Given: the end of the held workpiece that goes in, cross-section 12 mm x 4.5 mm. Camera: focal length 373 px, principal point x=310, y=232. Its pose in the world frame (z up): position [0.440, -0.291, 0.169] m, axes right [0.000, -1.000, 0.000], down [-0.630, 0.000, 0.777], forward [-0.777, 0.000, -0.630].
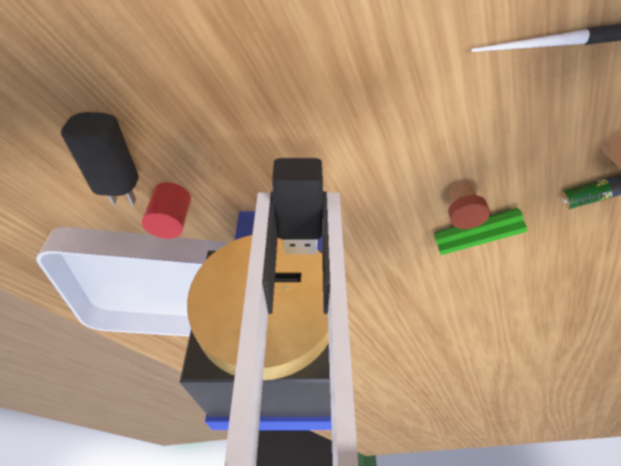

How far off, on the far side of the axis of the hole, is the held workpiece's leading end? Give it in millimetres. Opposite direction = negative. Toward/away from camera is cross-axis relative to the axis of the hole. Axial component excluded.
-6.4
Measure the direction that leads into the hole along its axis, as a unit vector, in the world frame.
[-1.00, 0.00, 0.00]
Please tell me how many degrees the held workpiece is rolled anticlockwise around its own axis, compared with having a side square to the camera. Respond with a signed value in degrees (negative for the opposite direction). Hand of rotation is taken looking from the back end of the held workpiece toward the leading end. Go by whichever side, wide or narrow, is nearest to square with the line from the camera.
-3
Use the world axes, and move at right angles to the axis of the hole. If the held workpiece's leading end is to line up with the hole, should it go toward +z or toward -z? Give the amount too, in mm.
5.9 mm -z
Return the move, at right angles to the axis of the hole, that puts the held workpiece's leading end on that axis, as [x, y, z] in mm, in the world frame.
[0.0, 6.6, -5.9]
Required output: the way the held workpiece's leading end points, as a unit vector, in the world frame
[-1.00, 0.00, 0.00]
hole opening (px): x=286, y=277
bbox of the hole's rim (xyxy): [271, 272, 301, 282]
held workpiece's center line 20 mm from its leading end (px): x=299, y=213
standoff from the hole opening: 28.3 mm
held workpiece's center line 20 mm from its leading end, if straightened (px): x=299, y=213
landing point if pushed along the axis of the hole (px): x=301, y=289
